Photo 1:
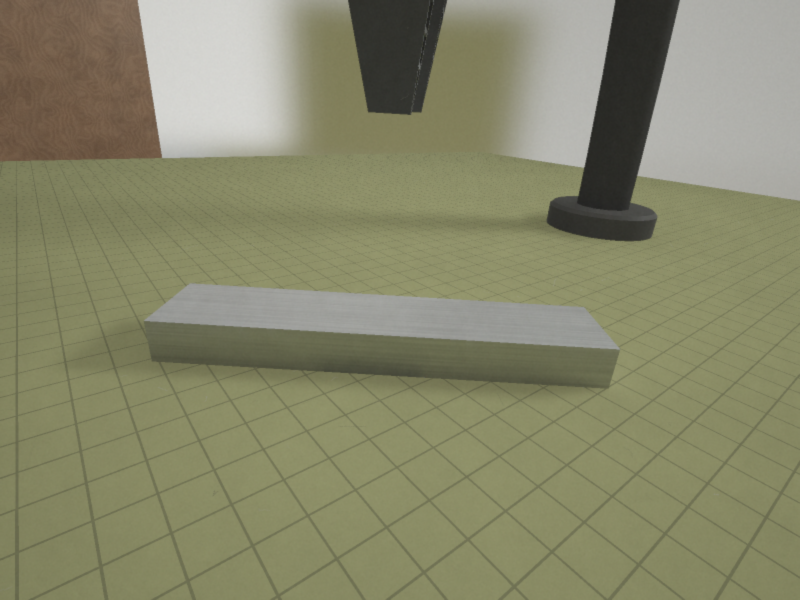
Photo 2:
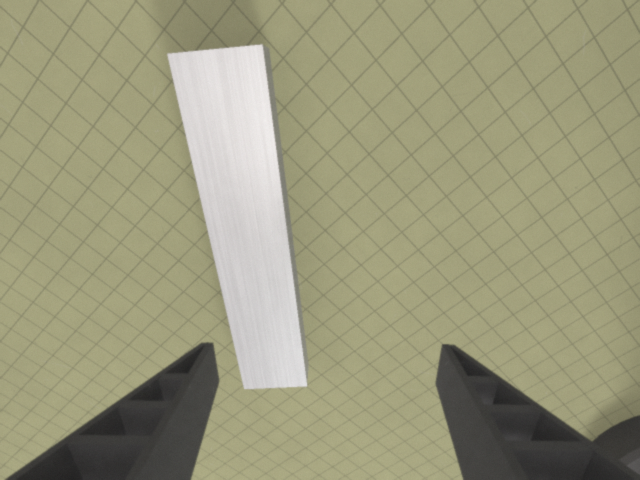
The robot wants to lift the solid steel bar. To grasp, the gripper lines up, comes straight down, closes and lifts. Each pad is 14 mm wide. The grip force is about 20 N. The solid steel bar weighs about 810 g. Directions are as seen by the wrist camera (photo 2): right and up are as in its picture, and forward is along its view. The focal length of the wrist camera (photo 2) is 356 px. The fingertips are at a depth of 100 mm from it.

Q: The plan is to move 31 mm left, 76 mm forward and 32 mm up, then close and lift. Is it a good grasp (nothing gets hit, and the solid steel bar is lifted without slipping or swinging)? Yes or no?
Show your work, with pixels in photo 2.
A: Open fingertips: (197, 244) and (322, 244)
Their height above the table: 8 mm
Way in: clear.
The fingers overlap it by 9 mm from their tips.
Width at the pads: 36 mm
Once gripped, the pads press on it head-on.
Weight: about 810 g
Center of mass: (254, 245), 1 mm horizontally from the middle of where it's gripped
The pads can hold that.
Answer: Yes

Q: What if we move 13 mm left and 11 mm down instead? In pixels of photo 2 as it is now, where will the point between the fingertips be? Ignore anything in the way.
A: (281, 401)

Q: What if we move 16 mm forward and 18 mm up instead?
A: (325, 290)

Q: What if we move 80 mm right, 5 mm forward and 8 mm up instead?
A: (598, 330)

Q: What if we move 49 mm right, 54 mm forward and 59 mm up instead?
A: (438, 182)

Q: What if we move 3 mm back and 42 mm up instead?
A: (327, 211)

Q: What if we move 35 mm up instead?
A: (326, 239)

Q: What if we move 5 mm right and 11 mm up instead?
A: (343, 324)
